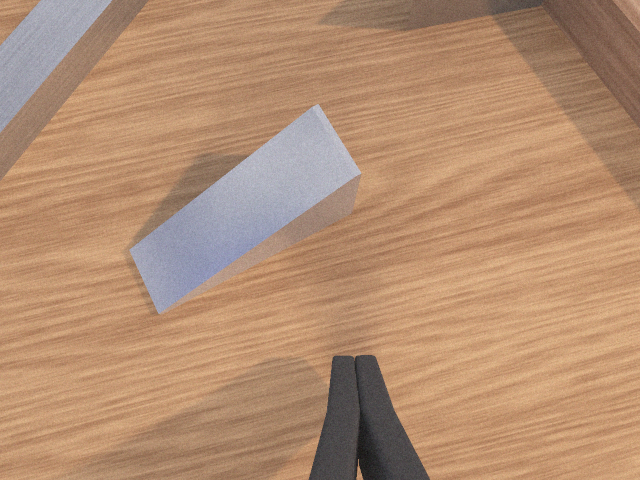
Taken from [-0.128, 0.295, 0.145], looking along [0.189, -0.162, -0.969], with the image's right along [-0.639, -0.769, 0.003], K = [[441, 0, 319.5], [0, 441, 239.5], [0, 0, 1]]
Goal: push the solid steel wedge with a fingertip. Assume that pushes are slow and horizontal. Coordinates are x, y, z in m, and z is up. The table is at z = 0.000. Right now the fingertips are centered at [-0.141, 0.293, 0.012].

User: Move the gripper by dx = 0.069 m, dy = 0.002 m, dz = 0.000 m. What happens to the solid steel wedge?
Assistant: It slides, and turns clockwise by about 45° (seen from above).

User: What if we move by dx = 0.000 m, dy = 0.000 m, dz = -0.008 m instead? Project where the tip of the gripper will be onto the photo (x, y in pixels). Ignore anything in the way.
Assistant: [351, 382]

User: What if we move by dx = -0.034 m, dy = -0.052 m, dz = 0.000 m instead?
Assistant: [564, 357]
